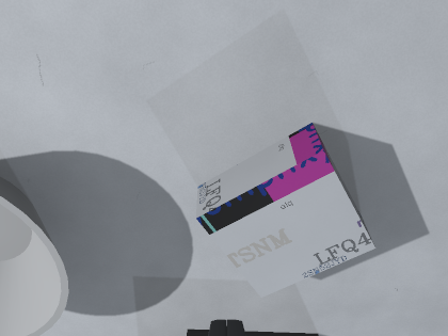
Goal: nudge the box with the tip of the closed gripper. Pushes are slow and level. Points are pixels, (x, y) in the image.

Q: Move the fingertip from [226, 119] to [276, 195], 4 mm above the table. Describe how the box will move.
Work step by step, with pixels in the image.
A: In the image, it goes mostly down.
The center of mass is at [284, 216]. Projected to the push's height, it's at [282, 206].
The push's line passes through the center of mass.
Pushing down, through the center of mass, slides it with almost no turn.
Answer: It slides along with almost no turn.
